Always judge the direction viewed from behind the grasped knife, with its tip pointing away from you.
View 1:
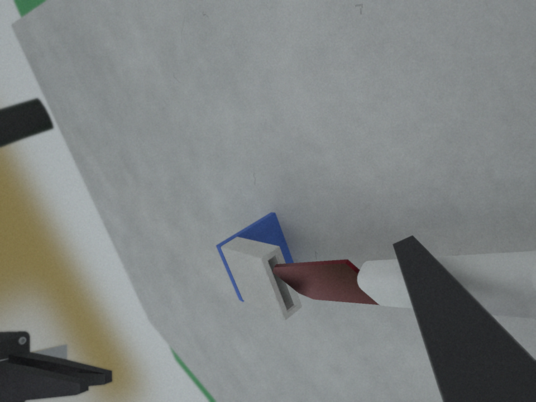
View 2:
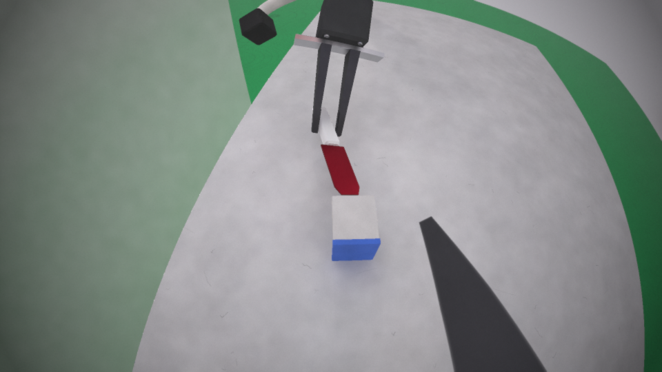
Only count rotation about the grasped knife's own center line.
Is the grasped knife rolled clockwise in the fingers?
No
